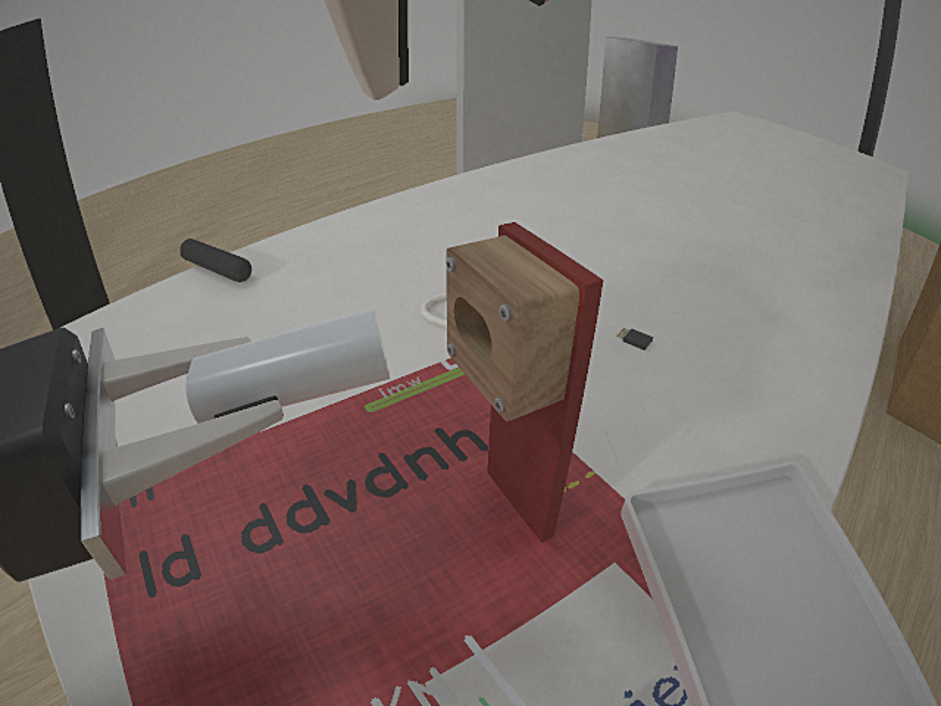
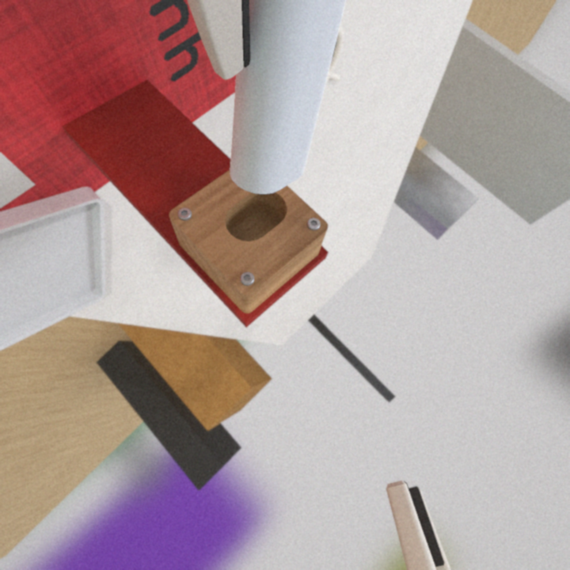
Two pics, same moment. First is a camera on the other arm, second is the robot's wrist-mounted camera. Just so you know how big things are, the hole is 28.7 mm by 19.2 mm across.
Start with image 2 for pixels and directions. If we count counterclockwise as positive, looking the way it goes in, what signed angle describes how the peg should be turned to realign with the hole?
-3°

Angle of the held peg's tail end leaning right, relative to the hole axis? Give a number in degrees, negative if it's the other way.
5

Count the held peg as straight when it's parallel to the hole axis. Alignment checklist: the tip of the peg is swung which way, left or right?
left

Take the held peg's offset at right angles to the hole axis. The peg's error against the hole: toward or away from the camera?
Toward

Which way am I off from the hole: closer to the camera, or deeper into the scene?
Closer to the camera.

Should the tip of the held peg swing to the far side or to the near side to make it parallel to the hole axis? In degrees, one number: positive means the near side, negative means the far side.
-15

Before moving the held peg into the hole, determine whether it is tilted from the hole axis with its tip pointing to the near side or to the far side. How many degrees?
Near side, 15°
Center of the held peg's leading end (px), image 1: (381, 343)
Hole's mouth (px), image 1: (471, 328)
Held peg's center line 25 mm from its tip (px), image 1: (310, 361)
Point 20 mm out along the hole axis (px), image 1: (422, 343)
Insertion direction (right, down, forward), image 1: [0.88, -0.28, 0.39]
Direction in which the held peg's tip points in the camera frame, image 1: [0.96, -0.25, 0.12]
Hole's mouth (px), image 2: (256, 214)
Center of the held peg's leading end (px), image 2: (268, 169)
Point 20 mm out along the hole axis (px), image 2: (257, 186)
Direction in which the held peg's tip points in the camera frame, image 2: [-0.17, 0.59, 0.79]
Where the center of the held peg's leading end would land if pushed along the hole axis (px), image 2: (264, 222)
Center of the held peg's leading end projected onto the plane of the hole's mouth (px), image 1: (471, 317)

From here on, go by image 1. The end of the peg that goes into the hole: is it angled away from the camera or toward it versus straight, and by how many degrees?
Toward the camera, 16°

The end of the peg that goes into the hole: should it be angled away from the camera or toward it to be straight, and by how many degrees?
Away from the camera, 16°
